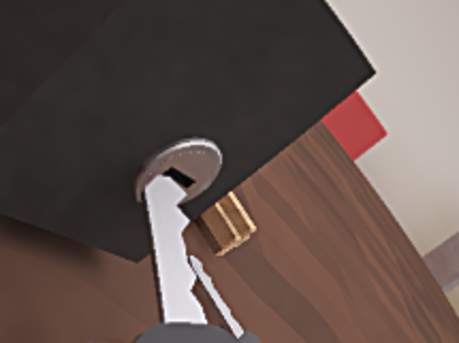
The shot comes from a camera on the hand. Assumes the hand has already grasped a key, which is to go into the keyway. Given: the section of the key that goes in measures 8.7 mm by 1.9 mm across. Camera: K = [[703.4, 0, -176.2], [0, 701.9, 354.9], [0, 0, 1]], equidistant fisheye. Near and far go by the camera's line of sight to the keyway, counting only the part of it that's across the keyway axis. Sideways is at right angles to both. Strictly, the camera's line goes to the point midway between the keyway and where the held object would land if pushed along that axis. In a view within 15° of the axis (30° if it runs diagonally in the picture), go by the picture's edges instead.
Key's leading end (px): [160, 178]
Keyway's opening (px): [179, 177]
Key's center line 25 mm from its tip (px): [183, 314]
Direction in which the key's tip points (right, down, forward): [0.01, -0.97, 0.26]
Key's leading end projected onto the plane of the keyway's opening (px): [150, 159]
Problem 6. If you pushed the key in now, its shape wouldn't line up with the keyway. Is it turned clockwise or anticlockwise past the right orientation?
It's turned anticlockwise past it.
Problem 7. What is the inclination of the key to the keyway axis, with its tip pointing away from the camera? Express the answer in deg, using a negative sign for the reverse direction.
-4
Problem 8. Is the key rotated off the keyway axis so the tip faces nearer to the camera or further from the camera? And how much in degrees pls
Nearer, 4 degrees
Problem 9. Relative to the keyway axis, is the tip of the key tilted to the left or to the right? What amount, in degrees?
Right, 16 degrees
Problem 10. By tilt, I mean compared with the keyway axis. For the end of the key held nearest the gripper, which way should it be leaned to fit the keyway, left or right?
right
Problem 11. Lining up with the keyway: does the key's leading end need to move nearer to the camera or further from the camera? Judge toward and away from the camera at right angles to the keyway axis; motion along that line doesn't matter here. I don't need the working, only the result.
Further
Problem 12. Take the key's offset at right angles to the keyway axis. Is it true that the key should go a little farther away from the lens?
Yes
